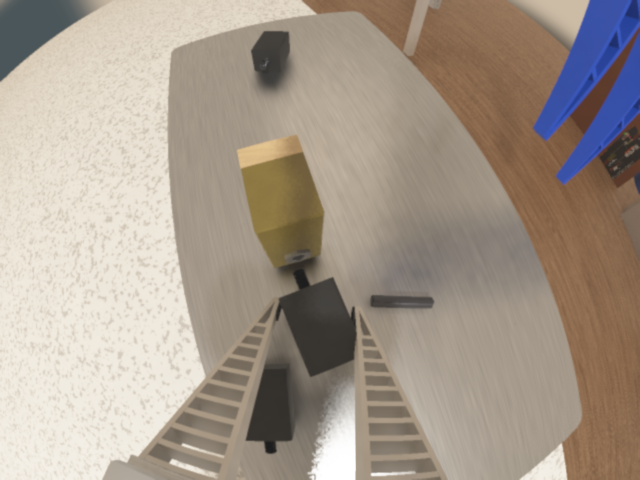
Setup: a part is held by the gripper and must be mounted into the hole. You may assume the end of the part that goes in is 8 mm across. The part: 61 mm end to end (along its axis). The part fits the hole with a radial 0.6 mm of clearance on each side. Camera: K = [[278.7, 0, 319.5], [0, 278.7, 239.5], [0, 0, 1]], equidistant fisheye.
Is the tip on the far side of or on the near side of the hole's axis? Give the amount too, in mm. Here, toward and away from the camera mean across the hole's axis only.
Unclear from this view: somewhere between 8.0 mm to the near side and 2.0 mm to the far side. A closer look or another angle would help.
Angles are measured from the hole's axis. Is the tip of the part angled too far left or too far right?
Too far left
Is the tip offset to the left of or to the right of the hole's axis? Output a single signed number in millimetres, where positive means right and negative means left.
-2.5
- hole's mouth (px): (298, 257)
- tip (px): (298, 270)
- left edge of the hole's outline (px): (291, 259)
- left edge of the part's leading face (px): (292, 273)
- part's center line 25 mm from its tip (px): (313, 308)
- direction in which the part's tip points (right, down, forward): [-0.38, -0.87, 0.31]
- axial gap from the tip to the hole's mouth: 9.2 mm
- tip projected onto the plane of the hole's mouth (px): (294, 256)
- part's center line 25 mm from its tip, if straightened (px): (309, 309)
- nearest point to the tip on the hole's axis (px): (302, 271)
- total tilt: 5.0°
